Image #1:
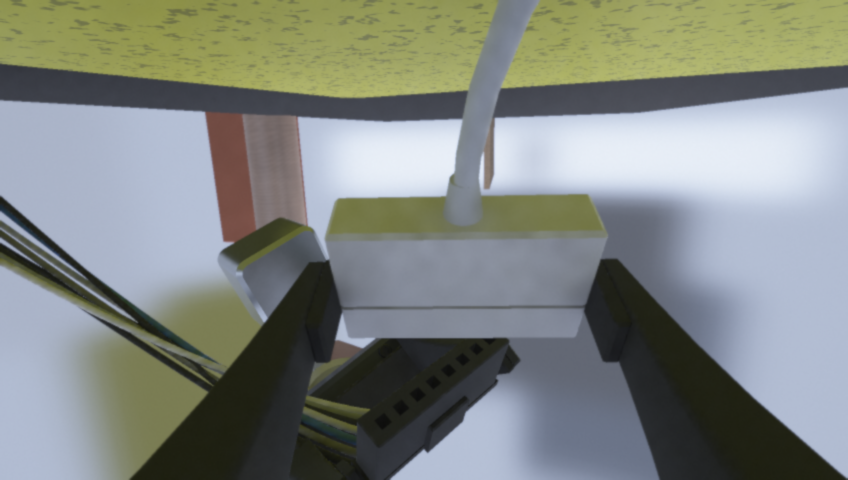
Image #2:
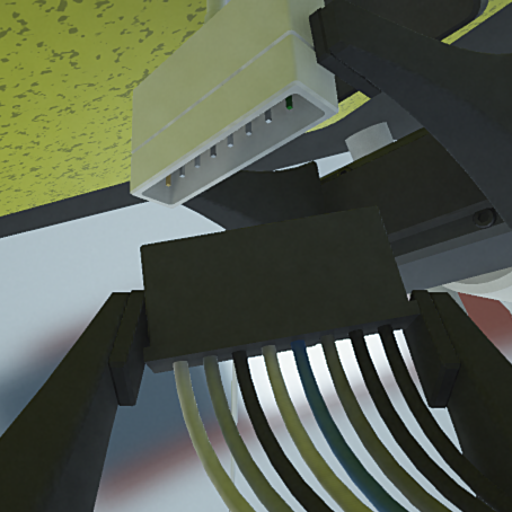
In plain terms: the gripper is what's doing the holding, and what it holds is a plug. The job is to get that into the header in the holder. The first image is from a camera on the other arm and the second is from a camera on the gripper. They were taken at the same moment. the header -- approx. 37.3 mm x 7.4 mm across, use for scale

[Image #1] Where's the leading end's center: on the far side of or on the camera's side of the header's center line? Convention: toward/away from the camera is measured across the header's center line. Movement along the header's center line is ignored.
Camera's side

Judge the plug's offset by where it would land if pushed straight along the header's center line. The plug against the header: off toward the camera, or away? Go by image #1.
toward the camera

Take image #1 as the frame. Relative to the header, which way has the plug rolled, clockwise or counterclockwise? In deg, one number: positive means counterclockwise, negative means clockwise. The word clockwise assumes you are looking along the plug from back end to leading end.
-44

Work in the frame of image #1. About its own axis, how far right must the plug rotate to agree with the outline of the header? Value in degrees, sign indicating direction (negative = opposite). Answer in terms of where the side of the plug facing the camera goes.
-44

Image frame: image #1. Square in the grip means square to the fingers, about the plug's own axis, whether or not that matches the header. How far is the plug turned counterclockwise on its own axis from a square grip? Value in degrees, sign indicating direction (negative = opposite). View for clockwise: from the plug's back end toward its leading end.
1

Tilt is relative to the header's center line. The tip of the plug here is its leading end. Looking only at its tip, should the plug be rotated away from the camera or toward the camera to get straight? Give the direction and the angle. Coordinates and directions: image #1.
Toward the camera, 2°

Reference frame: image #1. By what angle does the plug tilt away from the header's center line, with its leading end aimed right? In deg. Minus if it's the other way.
8

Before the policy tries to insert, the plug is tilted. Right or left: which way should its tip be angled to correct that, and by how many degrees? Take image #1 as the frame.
Left, 8 degrees

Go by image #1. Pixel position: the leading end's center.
[441, 376]

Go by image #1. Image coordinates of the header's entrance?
[459, 316]

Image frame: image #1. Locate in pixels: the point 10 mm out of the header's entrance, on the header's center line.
[458, 348]

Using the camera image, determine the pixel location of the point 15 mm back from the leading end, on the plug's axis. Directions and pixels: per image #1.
[432, 414]

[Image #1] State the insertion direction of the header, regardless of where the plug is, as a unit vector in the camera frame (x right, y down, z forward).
[-0.03, -0.75, -0.66]

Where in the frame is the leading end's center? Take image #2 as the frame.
[259, 234]

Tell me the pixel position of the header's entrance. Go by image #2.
[222, 158]

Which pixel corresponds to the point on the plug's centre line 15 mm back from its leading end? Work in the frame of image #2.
[278, 325]

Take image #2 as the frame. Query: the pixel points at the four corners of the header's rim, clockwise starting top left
[139, 194], [295, 91], [327, 113], [171, 205]

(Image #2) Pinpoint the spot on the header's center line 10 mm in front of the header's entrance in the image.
[224, 213]

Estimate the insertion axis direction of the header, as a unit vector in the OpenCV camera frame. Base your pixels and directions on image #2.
[-0.05, -0.94, 0.33]

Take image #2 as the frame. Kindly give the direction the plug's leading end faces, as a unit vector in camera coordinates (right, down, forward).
[-0.17, -0.90, 0.40]

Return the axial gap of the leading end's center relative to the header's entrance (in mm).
13.8 mm

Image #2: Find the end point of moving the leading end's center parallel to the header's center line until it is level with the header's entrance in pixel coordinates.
[254, 158]

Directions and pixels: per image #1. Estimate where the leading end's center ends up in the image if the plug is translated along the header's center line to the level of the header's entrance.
[440, 333]

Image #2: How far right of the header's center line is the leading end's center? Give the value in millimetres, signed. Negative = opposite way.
5.3

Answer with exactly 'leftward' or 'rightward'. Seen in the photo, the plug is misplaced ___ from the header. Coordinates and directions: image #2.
rightward
